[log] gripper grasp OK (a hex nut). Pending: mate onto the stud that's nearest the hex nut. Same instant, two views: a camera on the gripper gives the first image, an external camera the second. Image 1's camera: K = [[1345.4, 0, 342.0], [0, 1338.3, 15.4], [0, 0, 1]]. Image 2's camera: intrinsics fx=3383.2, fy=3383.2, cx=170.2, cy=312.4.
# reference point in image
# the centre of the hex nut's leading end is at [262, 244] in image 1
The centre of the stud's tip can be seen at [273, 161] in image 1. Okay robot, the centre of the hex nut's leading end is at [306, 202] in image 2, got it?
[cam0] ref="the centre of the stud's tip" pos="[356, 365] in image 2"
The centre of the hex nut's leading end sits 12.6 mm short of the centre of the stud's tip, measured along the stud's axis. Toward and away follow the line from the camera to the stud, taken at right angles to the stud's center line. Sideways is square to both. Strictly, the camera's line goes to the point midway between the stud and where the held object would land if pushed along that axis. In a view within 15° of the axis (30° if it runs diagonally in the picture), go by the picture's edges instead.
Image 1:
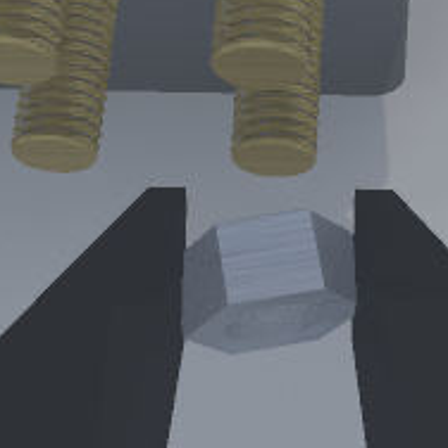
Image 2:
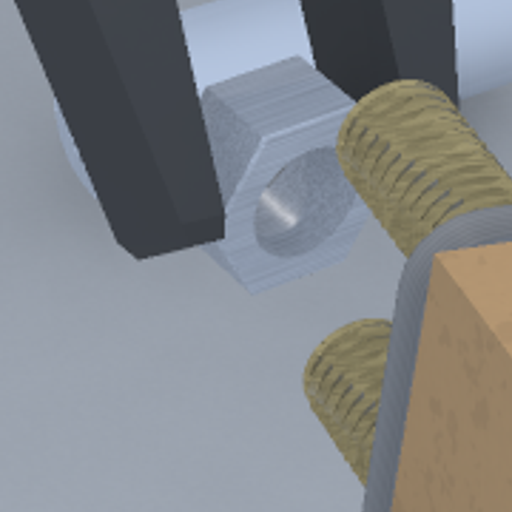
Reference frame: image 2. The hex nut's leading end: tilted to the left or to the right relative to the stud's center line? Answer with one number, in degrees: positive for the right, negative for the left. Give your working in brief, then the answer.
Leading end at [306, 202]
10 mm back along its center line: [237, 141]
If it were straight, that would be at [260, 137]
The difference has a component of 21.5 px to the left
At about 11.96 px/mm, that's 21.5 / 11.96 = 1.8 mm
Its back end leans asin(1.8 / 10) = 10° that way, so its leading end points to the right
Answer: 10
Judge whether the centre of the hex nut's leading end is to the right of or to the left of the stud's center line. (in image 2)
right
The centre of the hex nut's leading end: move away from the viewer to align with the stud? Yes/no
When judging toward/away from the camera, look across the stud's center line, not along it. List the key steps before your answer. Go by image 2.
Image 2: leading end at [306, 202], stud at [356, 365]
Image 1: leading end at [262, 244], stud at [273, 161]
Let g be the gap along the axis, d the offset away from image 2's camera, and s the offset to the right in image 2
s ≈ 4.2 mm
In image 2 it looks 13.3 mm out along the axis: 0.7 g - 0.71 d + 0.01 s = 13.3
In image 1 it looks 8.5 mm out along the axis: 0.92 g + 0.35 d - 0.2 s = 8.5
Solving: g = 12.5 mm, d = -6.3 mm
Answer: yes
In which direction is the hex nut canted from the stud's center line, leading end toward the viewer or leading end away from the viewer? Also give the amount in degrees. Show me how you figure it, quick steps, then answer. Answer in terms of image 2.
Leading end at [306, 202]
10 mm back along its center line: [237, 141]
If it were straight, that would be at [260, 137]
The difference has a component of 11.5 px toward the viewer
At about 9.07 px/mm, that's 11.5 / 9.07 = 1.3 mm
Its back end leans asin(1.3 / 10) = 7° that way, so its leading end points away from the viewer
Answer: 7 degrees away
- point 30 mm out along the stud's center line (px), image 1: [257, 433]
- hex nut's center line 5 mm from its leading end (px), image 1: [270, 290]
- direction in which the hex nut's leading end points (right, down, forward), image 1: [-0.19, -0.85, 0.49]
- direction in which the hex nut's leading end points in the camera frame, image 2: [0.55, 0.53, -0.64]
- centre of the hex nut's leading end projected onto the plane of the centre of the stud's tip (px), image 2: [368, 289]
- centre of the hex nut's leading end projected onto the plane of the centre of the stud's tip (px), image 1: [269, 133]
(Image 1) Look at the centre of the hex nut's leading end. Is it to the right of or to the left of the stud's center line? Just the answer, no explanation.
left
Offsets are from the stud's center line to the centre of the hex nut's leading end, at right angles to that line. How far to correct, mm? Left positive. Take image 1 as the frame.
-0.6 mm
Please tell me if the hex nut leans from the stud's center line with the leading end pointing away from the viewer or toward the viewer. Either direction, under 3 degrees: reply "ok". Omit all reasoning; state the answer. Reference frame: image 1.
ok
